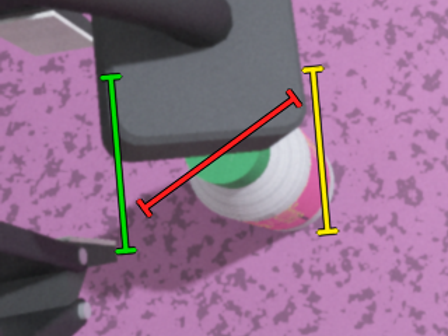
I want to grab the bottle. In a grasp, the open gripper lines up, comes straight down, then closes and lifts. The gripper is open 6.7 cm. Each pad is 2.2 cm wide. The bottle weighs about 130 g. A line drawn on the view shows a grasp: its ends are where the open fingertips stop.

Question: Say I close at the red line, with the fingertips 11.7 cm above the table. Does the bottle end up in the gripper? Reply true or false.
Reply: true
